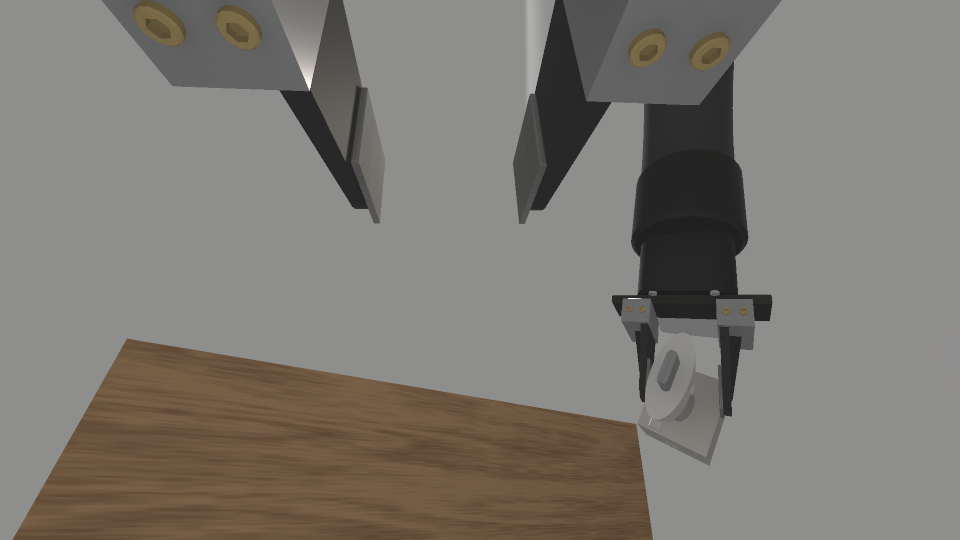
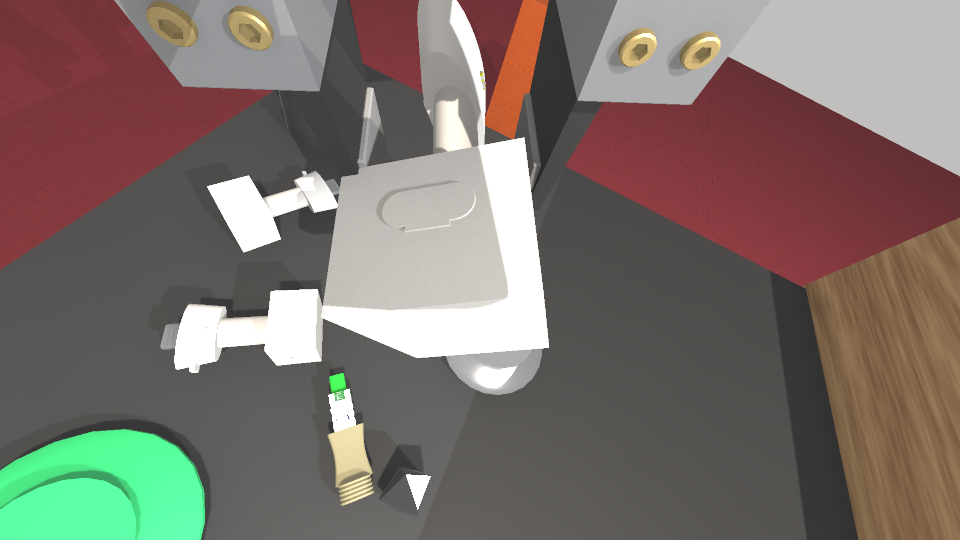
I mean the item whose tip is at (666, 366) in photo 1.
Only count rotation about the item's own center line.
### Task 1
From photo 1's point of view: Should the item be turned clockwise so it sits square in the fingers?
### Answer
No

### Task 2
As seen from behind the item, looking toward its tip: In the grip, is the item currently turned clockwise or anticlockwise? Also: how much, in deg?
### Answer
Anticlockwise, 16°

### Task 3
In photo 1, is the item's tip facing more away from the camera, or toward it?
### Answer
Toward

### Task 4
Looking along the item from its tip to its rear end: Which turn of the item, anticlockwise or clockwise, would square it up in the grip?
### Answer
Anticlockwise
